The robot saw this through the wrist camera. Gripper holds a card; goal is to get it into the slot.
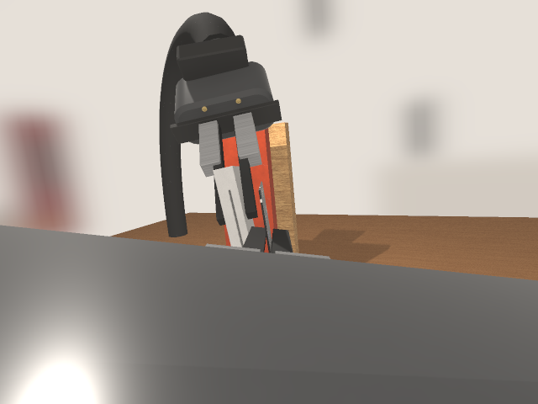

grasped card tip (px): (267, 217)
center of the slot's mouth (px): (237, 226)
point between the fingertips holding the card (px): (269, 236)
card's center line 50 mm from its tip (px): (268, 232)
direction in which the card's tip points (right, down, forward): [-0.01, -0.11, 0.99]
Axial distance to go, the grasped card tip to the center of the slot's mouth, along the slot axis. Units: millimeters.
Unclear from nearly end-on: roughly 0 to 7 mm. A side view would settle it.
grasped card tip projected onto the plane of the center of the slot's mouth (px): (267, 217)
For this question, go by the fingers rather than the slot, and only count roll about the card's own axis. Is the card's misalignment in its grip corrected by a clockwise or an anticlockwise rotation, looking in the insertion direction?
Clockwise
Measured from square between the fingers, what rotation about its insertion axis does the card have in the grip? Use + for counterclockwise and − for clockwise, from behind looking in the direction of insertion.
15°
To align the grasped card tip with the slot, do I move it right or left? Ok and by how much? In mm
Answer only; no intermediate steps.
left, 22 mm
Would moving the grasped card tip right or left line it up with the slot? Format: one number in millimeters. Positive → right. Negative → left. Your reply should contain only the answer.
-22
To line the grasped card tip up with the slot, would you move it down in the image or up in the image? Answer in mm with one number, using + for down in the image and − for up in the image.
+6
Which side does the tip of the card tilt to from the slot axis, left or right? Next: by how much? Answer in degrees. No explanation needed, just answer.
left, 2°
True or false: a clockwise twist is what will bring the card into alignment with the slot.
False
